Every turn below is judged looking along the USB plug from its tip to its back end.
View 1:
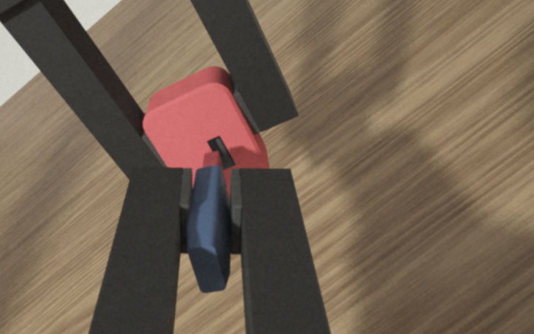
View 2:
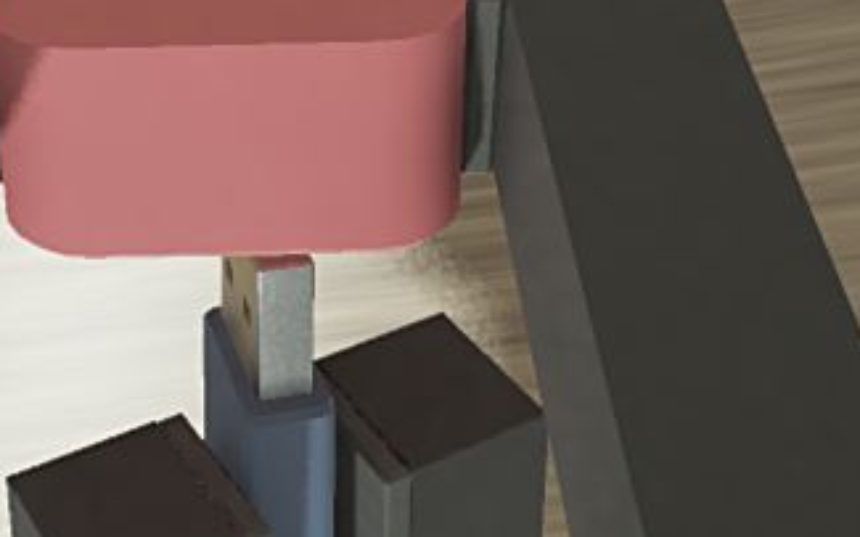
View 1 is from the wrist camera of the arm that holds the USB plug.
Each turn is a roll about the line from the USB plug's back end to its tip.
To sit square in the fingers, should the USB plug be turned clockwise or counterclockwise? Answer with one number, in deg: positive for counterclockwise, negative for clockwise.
14.1
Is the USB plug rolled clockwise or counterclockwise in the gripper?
Clockwise
